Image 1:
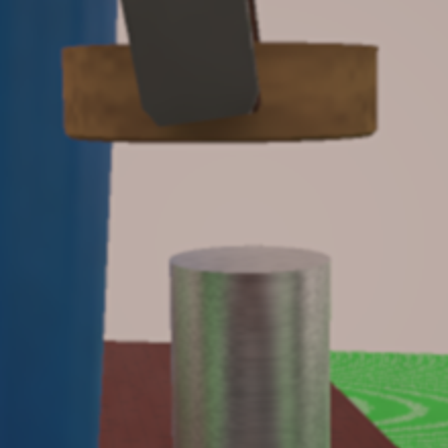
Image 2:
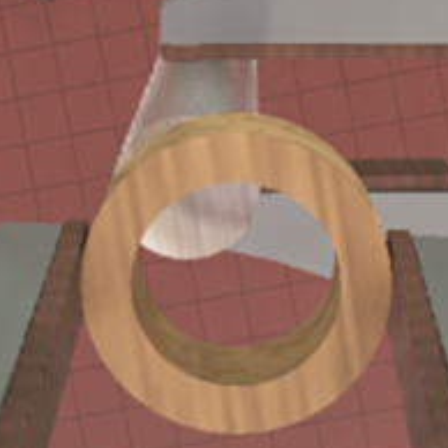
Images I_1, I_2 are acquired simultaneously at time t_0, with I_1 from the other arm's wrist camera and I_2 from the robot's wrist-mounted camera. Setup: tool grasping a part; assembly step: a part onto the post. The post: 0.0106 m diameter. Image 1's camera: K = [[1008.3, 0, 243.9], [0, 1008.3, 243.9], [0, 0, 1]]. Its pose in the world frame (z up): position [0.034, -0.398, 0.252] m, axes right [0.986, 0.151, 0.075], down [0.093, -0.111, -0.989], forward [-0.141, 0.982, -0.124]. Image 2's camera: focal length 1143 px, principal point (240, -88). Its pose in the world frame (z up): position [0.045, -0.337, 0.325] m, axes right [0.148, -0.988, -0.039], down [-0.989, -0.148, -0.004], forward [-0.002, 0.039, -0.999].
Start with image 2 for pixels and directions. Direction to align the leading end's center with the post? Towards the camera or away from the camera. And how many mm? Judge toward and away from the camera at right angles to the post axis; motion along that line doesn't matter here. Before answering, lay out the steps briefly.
Image 2: leading end at (236, 253), post at (186, 187)
Image 1: leading end at (221, 135), post at (249, 258)
Let g be the gap along the axis, d the offset away from image 2's camera, and s the offset to the right in image 2
s ≈ 3.9 mm
In image 2 it looks 3.5 mm out along the axis: 0.31 g + 0.95 d - 0.07 s = 3.5
In image 1 it looks 7.4 mm out along the axis: 0.99 g + 0.02 d - 0.17 s = 7.4
Solving: g = 8.1 mm, d = 1.3 mm
Answer: Towards, 1.3 mm
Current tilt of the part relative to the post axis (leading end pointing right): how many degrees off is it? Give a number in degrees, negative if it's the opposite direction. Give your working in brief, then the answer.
Leading end at (236, 253)
10 mm back along its center line: (234, 320)
If it were straight, that would be at (234, 320)
The difference has a component of 0.0 px right
At about 17.93 px/mm, that's 0.0 / 17.93 = 0.0 mm
Its tail end leans asin(0.0 / 10) = 0° that way
Answer: 0
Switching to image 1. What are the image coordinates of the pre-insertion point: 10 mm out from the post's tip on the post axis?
(248, 103)
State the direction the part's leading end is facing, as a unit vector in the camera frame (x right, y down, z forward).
[0.01, 0.99, 0.15]
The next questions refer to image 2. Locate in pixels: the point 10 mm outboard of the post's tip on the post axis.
(177, 238)
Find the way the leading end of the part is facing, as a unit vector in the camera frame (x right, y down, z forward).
[0.01, -0.08, 1.00]
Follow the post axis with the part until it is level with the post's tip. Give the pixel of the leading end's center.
(238, 210)
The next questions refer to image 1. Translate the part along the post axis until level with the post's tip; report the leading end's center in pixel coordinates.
(223, 268)
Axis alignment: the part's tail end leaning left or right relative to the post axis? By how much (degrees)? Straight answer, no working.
0°
